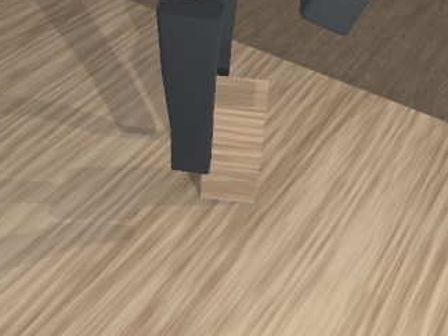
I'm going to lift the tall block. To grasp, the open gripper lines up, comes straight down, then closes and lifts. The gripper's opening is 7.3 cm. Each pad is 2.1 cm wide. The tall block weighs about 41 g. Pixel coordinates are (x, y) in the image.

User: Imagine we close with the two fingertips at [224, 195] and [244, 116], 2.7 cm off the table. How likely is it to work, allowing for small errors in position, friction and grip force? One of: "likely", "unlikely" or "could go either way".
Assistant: likely
